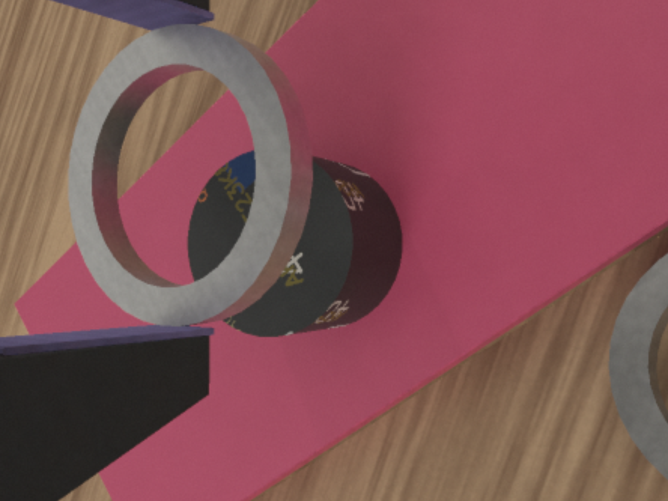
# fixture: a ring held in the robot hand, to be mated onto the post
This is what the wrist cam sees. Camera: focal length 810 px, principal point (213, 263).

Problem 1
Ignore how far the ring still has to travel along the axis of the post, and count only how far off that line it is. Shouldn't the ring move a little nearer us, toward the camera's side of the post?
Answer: Yes

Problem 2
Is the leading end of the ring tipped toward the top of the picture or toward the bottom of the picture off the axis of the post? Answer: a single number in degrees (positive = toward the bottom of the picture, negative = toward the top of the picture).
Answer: -1

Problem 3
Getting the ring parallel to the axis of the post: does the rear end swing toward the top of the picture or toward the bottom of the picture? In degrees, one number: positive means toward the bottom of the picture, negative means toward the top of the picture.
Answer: -1

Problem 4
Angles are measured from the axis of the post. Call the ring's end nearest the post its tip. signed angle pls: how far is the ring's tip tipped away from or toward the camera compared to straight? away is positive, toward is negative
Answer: -6°
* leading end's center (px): (191, 179)
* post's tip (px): (264, 242)
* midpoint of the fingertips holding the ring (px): (187, 176)
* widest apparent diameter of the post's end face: 189 px
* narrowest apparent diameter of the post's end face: 164 px
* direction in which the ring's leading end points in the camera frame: [0.64, -0.01, 0.77]
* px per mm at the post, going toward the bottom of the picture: 7.9
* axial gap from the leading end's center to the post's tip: 1.36 cm
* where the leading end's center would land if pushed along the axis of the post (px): (252, 188)
